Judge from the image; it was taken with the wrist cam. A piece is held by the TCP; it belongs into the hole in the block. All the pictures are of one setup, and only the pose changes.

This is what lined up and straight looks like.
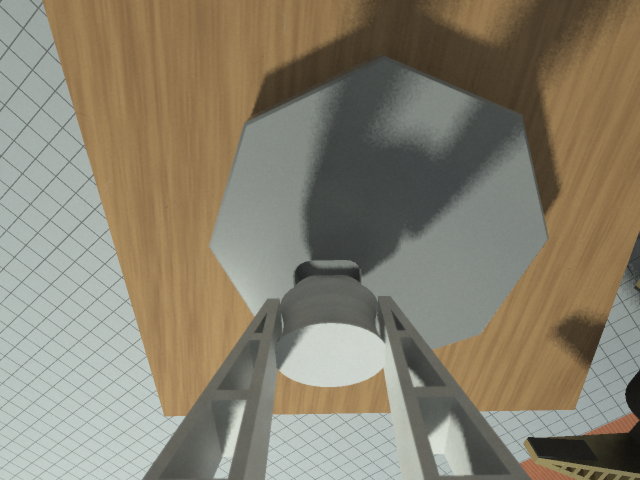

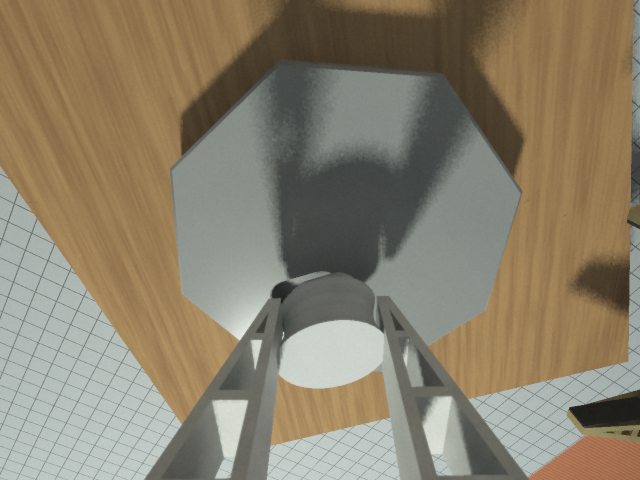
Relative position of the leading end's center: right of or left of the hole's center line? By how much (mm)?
Right, 7 mm
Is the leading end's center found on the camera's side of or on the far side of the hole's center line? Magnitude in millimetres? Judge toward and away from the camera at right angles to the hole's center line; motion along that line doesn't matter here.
Camera's side, 2 mm
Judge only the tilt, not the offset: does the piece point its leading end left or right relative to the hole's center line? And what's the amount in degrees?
Left, 1 degree
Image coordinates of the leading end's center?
(325, 292)

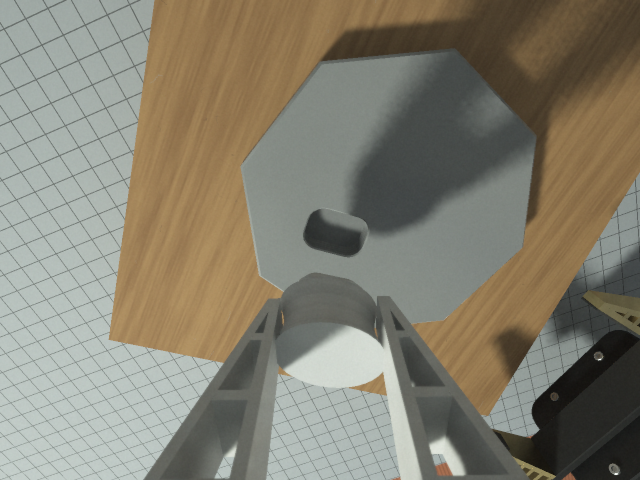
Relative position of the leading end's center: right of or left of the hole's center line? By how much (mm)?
Left, 8 mm
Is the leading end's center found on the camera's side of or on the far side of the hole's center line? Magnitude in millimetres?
Far side, 13 mm
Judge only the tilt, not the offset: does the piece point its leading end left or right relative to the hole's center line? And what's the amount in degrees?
Right, 4 degrees
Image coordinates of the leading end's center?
(328, 291)
